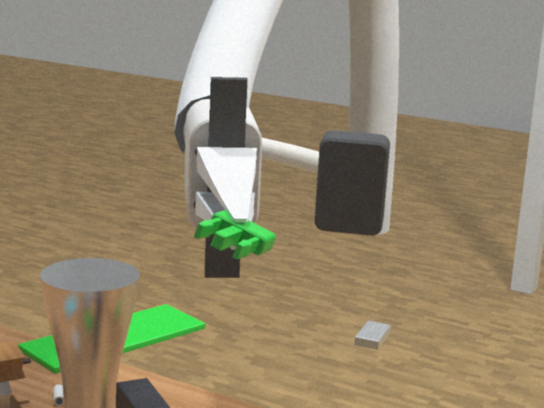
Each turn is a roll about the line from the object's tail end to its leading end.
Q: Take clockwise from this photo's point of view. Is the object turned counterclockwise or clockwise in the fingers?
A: Clockwise

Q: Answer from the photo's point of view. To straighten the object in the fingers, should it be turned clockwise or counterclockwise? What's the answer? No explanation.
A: Counterclockwise

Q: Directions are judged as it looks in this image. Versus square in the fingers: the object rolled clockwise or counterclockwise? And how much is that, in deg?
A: 16° clockwise
